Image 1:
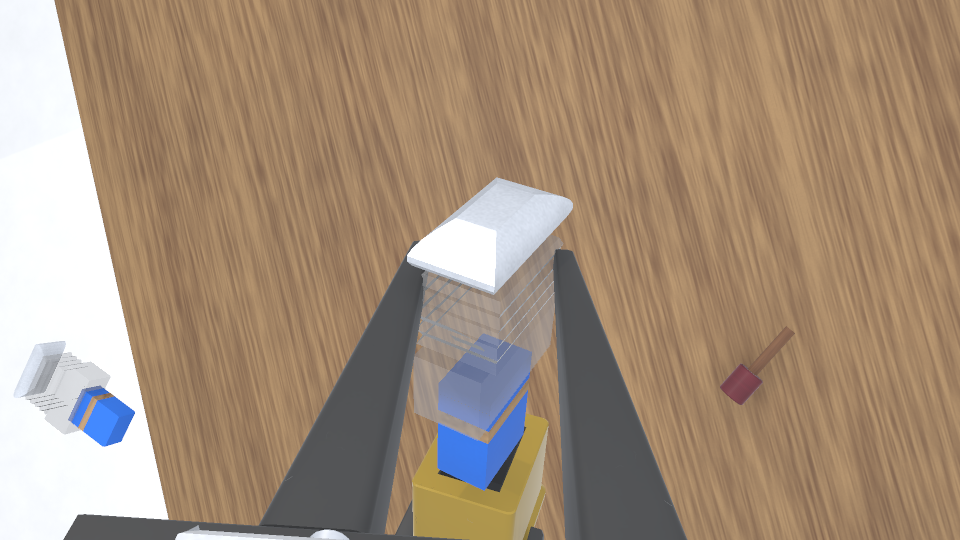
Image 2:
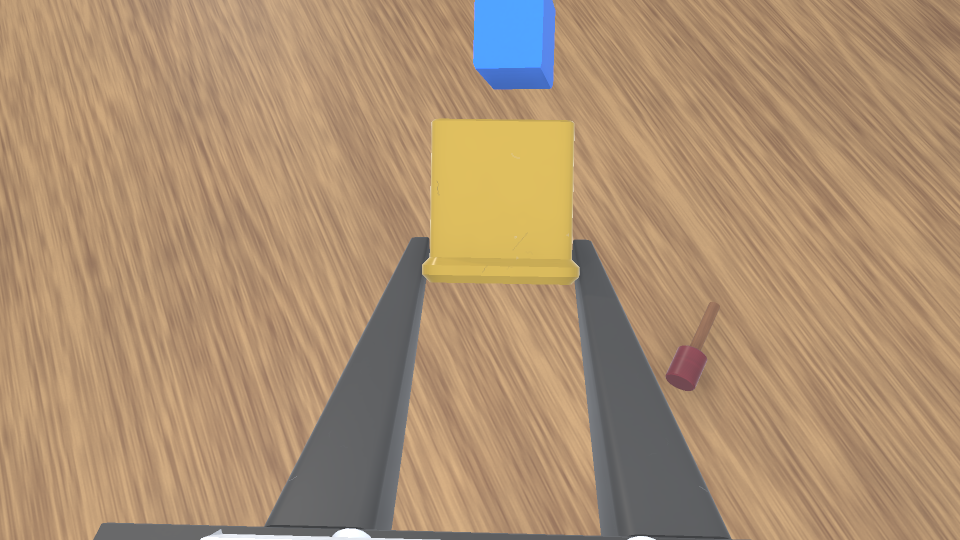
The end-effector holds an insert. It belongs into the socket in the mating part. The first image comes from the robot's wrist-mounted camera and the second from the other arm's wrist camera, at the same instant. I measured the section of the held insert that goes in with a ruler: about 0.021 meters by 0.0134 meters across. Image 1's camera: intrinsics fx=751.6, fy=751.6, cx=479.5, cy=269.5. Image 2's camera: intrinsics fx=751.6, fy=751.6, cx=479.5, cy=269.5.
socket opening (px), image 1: (483, 449)
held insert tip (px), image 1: (481, 453)
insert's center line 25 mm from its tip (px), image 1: (485, 380)
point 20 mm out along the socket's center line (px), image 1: (486, 395)
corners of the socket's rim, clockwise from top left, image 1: (470, 412), (524, 427), (498, 490), (439, 473)
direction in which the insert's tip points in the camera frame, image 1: [-0.04, 0.82, 0.57]
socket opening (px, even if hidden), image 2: (502, 133)
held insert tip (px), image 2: (515, 79)
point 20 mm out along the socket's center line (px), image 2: (504, 41)
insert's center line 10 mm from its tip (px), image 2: (516, 30)
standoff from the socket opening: 10 mm
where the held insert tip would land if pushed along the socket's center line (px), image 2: (514, 126)
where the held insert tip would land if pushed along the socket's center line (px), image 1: (479, 478)
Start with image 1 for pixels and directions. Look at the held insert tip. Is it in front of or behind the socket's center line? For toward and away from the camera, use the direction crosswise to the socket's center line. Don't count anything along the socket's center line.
in front
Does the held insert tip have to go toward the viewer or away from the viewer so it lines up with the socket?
away
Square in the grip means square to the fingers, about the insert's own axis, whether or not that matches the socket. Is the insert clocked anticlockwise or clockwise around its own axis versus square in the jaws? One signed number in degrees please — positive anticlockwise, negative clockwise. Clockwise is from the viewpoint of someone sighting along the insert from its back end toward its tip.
-26
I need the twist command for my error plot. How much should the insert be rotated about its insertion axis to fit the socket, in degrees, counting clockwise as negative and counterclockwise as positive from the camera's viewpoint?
10°
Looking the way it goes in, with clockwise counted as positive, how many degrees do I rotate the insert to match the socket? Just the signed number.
-10
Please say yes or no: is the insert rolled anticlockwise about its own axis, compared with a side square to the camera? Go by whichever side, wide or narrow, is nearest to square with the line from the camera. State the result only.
no
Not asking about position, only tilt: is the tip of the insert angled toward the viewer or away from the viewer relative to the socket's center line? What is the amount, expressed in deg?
1° away
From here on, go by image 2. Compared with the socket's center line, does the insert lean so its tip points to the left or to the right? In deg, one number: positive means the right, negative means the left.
-1
